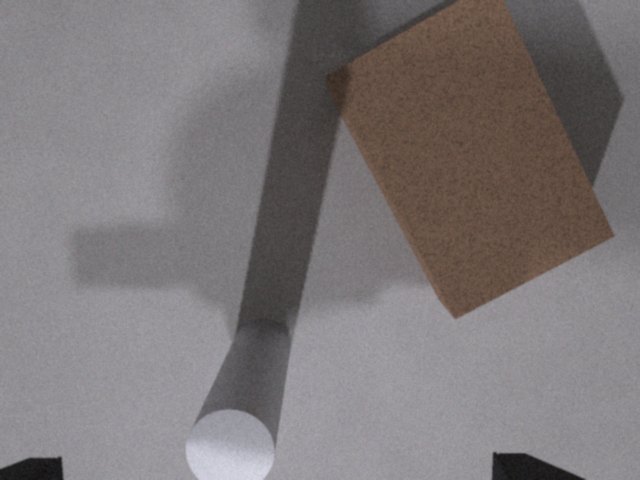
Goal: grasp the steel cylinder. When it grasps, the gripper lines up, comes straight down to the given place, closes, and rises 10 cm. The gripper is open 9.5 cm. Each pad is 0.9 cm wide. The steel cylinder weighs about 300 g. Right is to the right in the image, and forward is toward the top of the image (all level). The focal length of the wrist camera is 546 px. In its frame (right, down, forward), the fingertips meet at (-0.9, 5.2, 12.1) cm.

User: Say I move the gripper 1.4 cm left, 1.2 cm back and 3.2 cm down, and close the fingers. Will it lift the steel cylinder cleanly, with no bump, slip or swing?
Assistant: Yes
